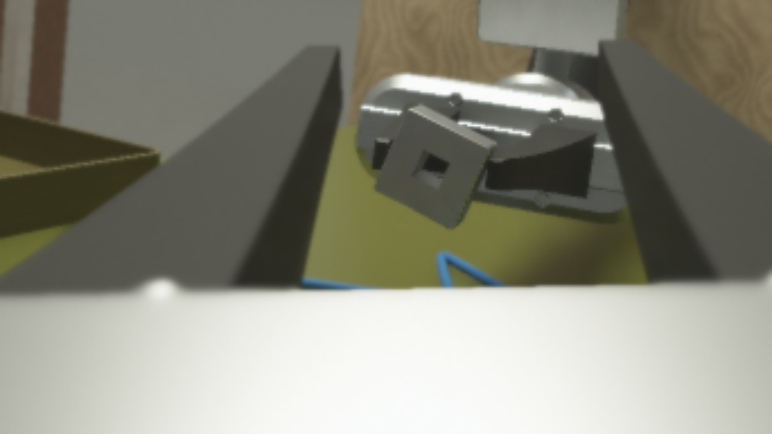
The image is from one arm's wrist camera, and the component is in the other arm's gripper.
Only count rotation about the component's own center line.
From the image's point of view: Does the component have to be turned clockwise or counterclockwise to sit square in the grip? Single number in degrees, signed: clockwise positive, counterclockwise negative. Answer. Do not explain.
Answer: -17.2
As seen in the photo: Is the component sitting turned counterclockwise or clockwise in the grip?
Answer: Clockwise
